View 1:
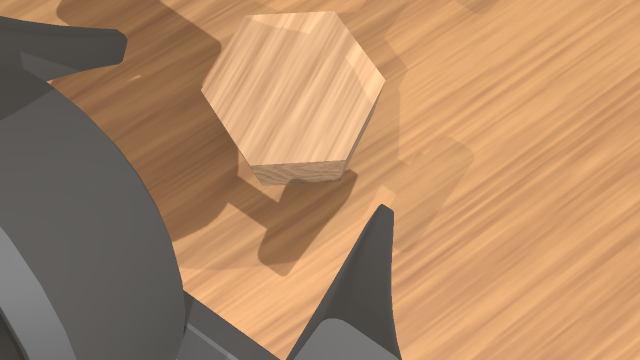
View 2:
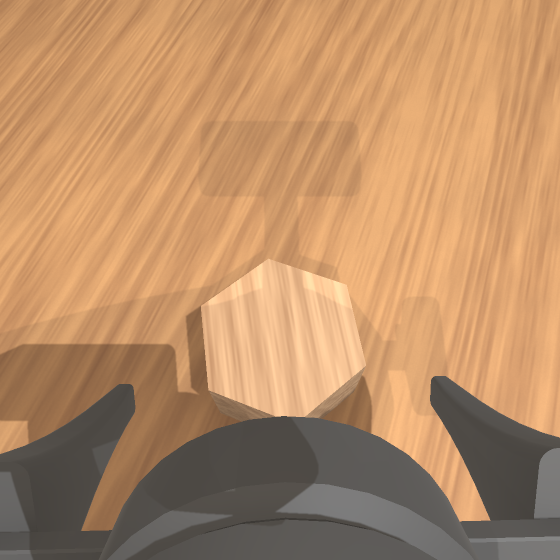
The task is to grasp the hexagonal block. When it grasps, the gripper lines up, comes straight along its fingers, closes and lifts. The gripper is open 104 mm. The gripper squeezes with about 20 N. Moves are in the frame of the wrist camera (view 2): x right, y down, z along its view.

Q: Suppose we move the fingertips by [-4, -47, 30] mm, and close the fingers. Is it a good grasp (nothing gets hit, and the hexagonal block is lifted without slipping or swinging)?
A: No

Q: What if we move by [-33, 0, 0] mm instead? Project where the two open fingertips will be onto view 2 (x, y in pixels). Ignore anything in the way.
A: [41, 397] and [337, 390]

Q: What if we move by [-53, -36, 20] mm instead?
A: [13, 294] and [278, 288]

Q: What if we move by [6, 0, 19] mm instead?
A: [164, 386] and [431, 379]

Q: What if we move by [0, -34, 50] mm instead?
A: [166, 296] and [397, 290]

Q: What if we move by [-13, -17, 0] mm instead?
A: [96, 349] and [392, 342]

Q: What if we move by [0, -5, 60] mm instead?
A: [171, 357] and [392, 351]
